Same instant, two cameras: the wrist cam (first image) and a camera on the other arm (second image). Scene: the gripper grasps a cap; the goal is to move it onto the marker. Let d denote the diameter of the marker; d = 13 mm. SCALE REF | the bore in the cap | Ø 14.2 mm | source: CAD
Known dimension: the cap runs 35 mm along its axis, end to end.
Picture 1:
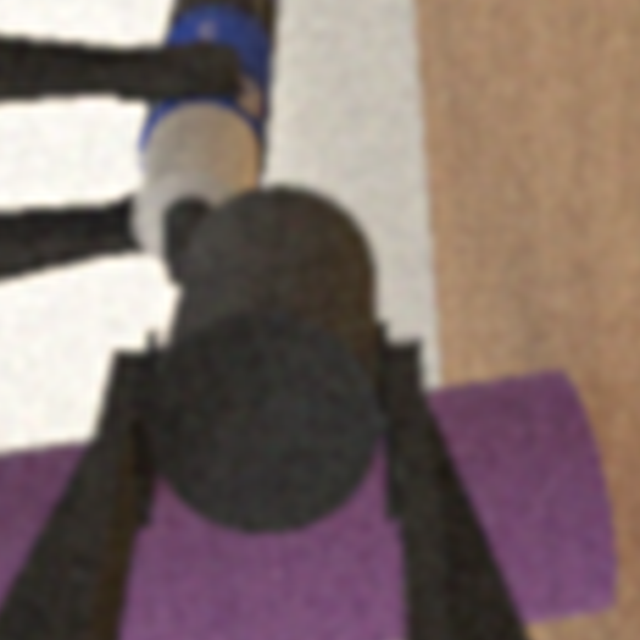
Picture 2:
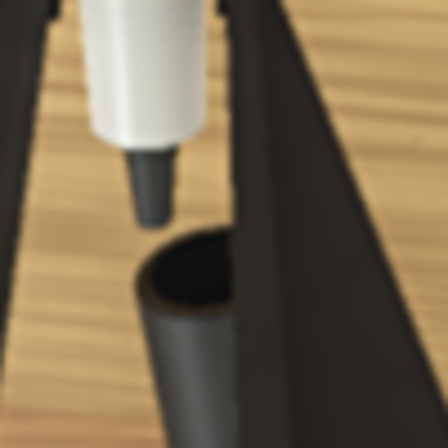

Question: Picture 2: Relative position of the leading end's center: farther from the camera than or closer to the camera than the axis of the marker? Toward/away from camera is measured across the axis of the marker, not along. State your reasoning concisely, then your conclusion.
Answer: Picture 2: leading end at [211, 268], marker at [154, 220]
Picture 1: leading end at [281, 275], marker at [183, 271]
Let g be the gap along the axis, d the offset away from picture 2's camera, and s the offset to the right in picture 2
s ≈ 5.8 mm
In picture 2 it looks 5.2 mm out along the axis: 0.86 g - 0.51 d + 0.01 s = 5.2
In picture 1 it looks 8.9 mm across the axis (right is positive): 0.99 d - 0.14 s = 8.9
Solving: g = 11.8 mm, d = 9.8 mm
=> Farther

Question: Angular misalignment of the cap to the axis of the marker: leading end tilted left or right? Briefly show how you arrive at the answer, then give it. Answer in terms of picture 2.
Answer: Leading end at [211, 268]
10 mm back along its center line: [228, 351]
If it were straight, that would be at [216, 351]
The difference has a component of 12.4 px right
At about 9.06 px/mm, that's 12.4 / 9.06 = 1.4 mm
Its rear end leans asin(1.4 / 10) = 8° that way, so its leading end points left
=> Left
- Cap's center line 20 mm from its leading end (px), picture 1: [271, 354]
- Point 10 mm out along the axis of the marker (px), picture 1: [175, 320]
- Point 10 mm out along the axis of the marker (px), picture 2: [159, 309]
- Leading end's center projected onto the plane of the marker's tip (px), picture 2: [206, 167]
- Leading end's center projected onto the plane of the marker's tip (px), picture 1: [284, 220]

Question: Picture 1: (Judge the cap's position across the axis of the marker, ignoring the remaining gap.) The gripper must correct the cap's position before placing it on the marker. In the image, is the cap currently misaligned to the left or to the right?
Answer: To the right

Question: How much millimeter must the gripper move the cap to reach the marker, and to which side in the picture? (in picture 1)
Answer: 9.3 mm to the left

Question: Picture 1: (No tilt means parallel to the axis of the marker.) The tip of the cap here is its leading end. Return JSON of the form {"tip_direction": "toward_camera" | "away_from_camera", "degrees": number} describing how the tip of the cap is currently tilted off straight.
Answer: {"tip_direction": "away_from_camera", "degrees": 8}
